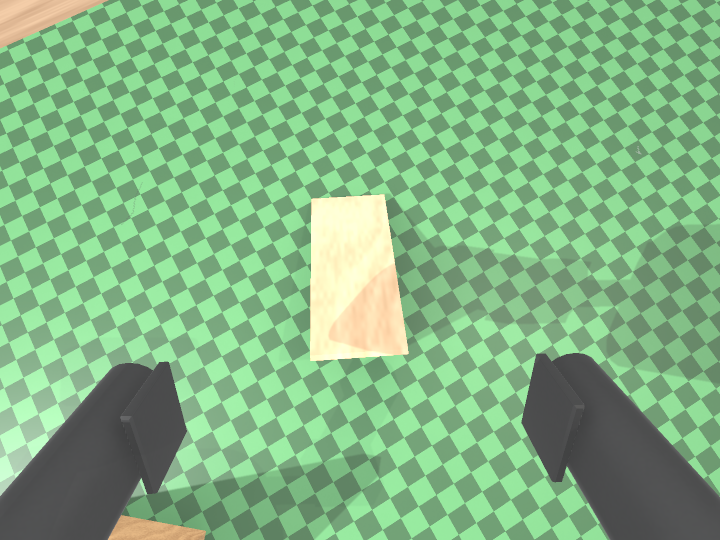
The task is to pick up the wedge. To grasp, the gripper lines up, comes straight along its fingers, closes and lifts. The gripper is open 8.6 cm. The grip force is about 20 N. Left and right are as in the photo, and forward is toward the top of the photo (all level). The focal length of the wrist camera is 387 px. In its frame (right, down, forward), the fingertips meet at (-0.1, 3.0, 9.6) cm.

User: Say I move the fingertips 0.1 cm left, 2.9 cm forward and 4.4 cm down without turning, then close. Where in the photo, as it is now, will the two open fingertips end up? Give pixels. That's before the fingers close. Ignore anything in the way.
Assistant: (234, 299) and (465, 295)

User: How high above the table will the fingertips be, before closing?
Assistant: 4.2 cm

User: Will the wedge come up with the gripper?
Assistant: No.

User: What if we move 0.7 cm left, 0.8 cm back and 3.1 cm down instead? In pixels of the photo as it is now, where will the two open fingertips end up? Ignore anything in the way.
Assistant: (197, 408) and (465, 401)

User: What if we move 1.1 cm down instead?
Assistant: (197, 391) and (509, 384)

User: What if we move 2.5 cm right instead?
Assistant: (281, 397) and (626, 388)

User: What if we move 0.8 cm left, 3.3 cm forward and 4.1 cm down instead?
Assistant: (213, 287) and (449, 283)

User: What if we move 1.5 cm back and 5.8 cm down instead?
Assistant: (242, 416) and (465, 410)

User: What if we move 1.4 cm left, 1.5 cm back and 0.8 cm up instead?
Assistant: (91, 473) and (484, 463)

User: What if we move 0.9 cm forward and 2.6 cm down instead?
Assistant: (218, 355) and (490, 349)
